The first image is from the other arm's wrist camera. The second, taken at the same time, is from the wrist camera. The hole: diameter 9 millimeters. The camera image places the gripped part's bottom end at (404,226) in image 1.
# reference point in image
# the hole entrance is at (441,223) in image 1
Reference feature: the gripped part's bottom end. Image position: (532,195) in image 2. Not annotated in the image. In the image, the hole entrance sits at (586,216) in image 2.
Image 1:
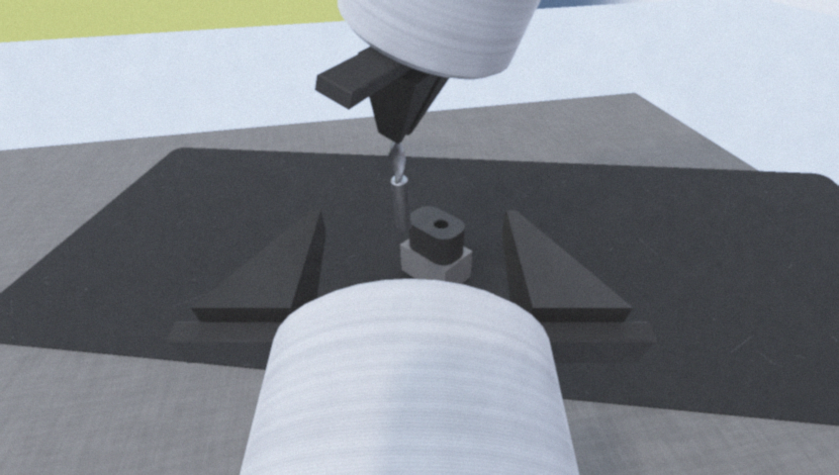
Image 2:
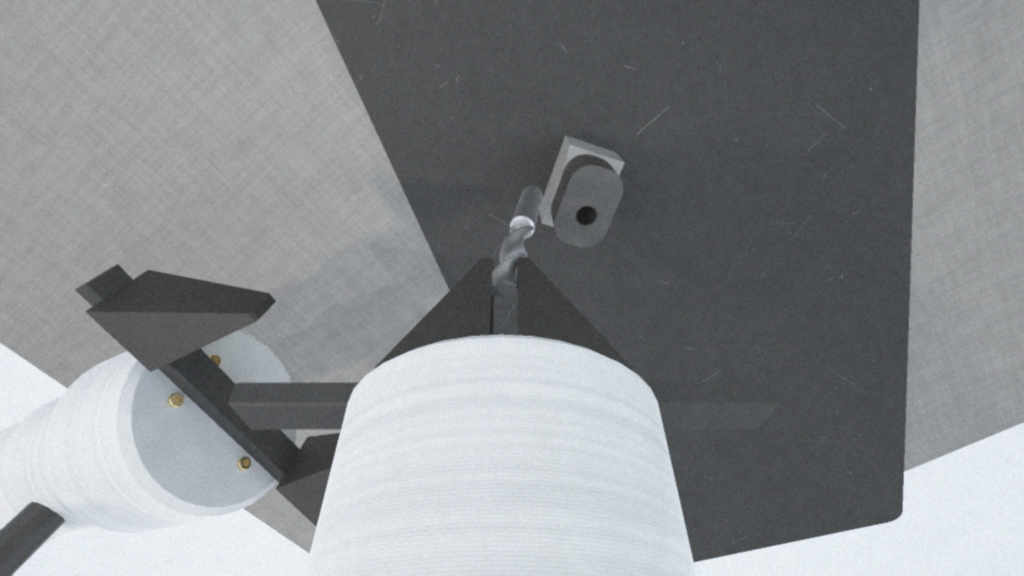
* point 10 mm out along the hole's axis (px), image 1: (441,210)
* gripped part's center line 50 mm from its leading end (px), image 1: (396,156)
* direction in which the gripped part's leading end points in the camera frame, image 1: [0.05, 0.68, 0.73]
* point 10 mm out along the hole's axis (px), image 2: (589,224)
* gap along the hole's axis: 10.5 mm
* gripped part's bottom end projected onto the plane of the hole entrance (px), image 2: (531,188)
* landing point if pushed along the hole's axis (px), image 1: (405,240)
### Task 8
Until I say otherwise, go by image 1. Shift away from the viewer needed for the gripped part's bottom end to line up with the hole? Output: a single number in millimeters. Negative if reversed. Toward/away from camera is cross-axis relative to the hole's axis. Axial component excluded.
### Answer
16.4
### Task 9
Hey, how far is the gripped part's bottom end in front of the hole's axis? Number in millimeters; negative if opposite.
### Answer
16.4
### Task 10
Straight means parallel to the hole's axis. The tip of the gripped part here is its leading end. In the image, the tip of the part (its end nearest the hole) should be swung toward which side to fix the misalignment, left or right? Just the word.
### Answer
left
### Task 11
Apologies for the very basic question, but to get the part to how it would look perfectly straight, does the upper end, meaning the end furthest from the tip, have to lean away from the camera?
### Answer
Yes
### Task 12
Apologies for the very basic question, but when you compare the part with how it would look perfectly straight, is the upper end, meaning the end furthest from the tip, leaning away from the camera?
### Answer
No
